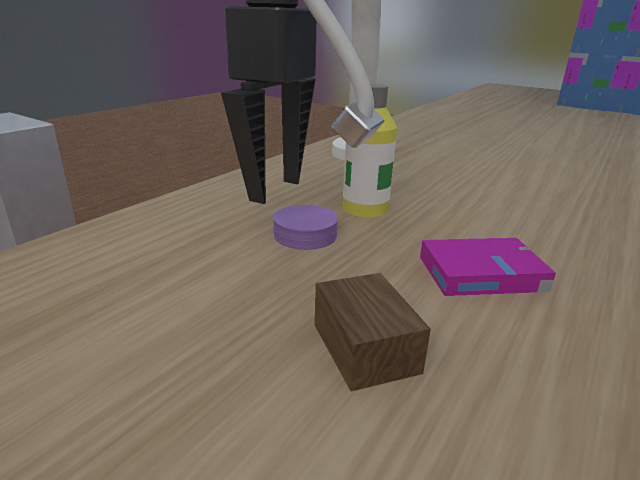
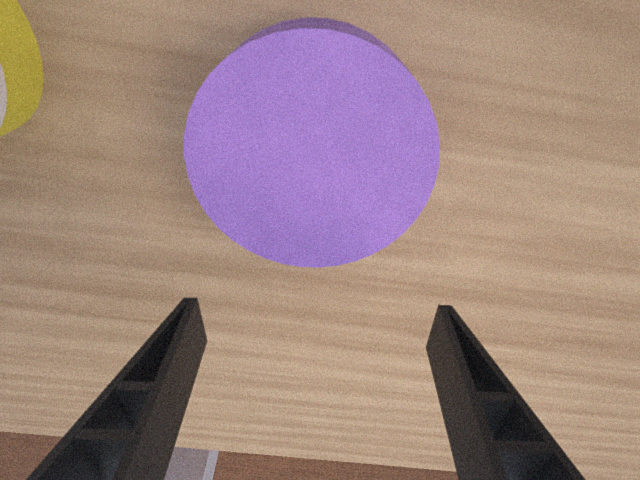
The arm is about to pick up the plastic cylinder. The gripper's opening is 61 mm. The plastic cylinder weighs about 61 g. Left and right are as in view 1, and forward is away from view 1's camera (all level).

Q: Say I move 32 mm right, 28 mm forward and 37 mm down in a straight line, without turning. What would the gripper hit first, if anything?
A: The plastic cylinder
